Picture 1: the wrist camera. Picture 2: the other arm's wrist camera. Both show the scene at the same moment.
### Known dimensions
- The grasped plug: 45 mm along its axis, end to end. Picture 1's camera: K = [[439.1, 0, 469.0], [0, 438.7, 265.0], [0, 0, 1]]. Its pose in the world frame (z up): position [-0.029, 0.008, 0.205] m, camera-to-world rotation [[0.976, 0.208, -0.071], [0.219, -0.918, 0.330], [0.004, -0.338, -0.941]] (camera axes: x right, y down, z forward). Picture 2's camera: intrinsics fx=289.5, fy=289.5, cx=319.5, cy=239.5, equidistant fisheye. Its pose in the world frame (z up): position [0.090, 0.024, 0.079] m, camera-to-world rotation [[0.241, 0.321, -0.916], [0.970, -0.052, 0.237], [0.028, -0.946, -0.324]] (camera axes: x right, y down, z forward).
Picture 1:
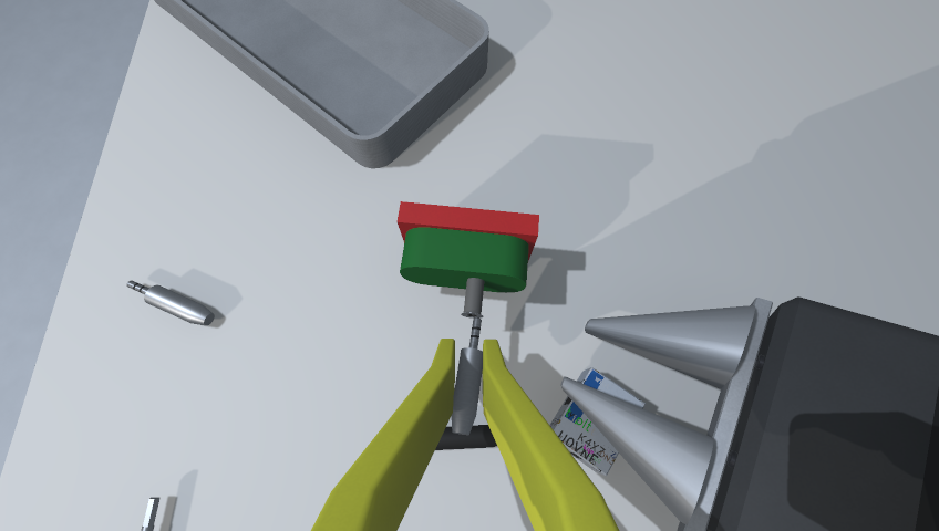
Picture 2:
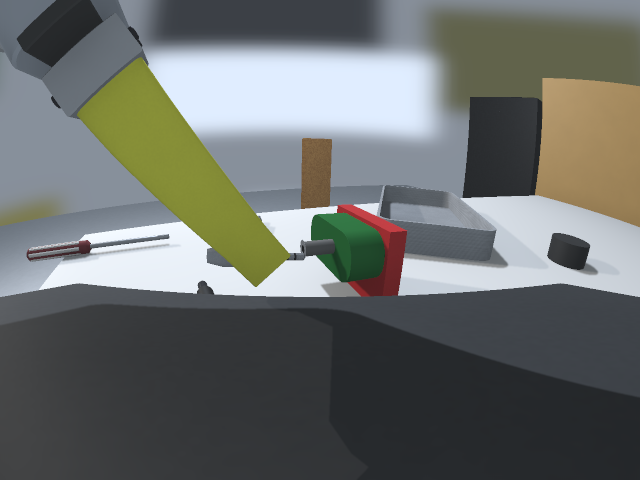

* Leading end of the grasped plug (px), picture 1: (477, 318)
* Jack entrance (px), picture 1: (472, 315)
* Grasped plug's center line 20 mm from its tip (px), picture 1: (470, 366)
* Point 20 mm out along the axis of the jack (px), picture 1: (466, 365)
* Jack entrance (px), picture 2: (303, 249)
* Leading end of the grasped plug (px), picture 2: (304, 256)
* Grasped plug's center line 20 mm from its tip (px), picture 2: (262, 256)
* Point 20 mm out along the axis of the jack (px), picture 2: (261, 253)
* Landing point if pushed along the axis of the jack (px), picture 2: (304, 256)
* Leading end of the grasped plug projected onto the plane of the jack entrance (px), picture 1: (477, 317)
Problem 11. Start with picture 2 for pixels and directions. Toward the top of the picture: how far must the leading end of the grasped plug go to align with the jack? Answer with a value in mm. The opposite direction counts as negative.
+4
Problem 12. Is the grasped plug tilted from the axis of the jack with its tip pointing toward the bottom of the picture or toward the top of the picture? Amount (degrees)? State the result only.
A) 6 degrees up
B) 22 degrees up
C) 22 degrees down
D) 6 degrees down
D
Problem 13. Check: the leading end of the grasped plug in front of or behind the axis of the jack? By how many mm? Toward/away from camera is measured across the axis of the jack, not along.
1 mm in front
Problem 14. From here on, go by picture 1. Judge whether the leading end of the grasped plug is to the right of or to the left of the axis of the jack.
Right
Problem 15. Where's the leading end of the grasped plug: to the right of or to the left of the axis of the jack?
Right
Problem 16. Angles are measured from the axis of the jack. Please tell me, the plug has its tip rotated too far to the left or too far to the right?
Too far to the right.
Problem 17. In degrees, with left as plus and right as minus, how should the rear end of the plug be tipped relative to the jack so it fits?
-3°
